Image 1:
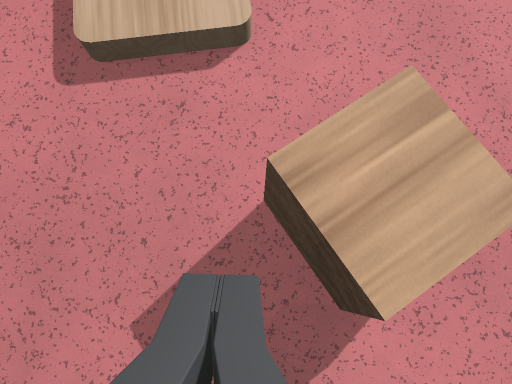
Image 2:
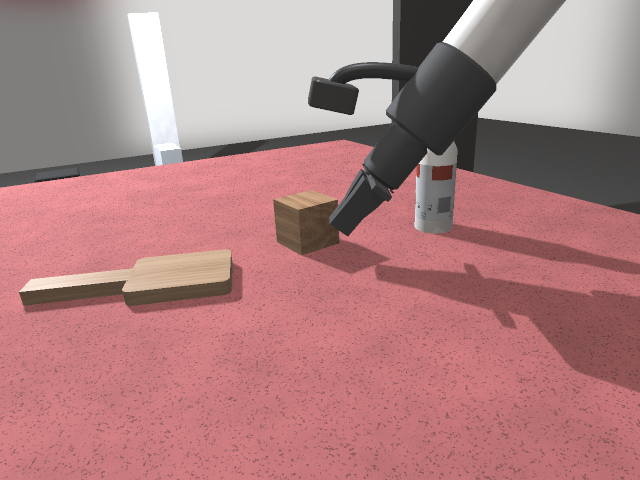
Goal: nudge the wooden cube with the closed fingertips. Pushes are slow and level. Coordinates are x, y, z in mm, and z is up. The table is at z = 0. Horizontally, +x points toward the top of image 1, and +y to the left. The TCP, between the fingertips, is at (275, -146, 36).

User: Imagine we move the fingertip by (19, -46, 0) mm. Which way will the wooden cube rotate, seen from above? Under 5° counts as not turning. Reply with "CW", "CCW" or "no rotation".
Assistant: CCW
